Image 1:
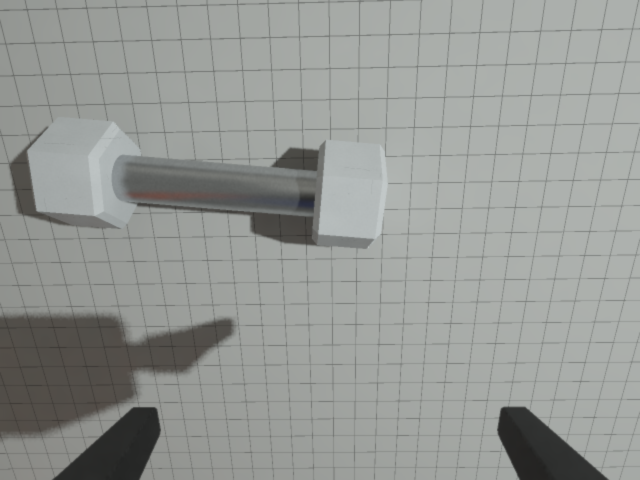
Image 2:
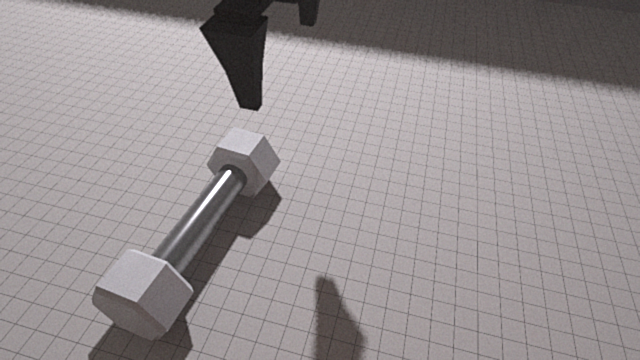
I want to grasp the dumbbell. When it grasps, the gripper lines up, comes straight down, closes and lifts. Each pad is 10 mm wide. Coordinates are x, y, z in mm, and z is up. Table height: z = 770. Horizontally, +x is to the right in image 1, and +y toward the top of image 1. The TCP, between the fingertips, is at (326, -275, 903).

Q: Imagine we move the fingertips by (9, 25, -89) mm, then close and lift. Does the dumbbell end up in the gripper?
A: No.
